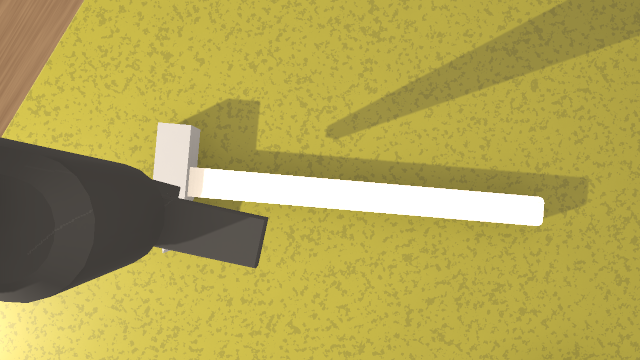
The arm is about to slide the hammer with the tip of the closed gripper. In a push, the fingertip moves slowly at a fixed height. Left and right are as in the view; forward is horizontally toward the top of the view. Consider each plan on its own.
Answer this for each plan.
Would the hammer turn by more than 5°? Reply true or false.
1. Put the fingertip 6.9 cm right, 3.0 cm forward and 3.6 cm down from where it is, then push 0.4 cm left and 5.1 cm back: true
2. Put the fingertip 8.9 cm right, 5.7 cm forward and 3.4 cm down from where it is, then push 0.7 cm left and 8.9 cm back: true
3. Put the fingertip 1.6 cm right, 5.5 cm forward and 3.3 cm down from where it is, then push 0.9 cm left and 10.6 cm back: true
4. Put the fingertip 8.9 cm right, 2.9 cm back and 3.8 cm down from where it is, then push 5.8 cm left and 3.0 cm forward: true
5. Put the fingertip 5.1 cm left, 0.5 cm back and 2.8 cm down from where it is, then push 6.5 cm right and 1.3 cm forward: false
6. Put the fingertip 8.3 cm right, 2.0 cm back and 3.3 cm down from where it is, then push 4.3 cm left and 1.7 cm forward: true
